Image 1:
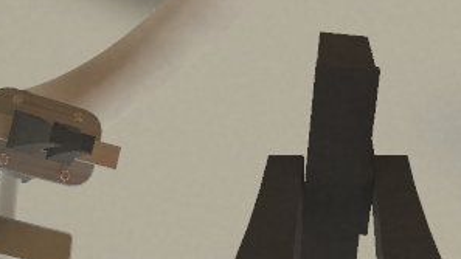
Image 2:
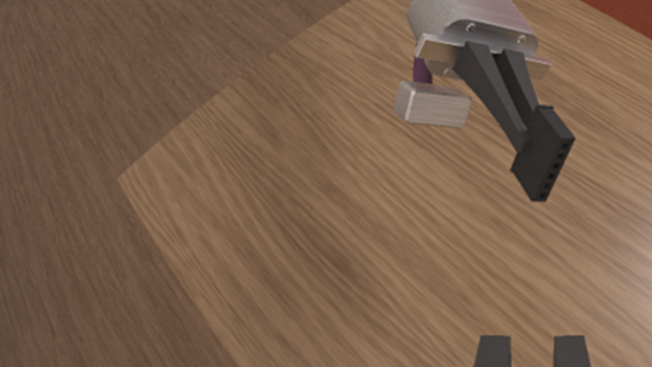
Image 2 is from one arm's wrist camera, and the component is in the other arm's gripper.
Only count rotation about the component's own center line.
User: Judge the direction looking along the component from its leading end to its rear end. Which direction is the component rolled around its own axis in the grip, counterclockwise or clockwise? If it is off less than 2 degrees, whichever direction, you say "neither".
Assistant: counterclockwise
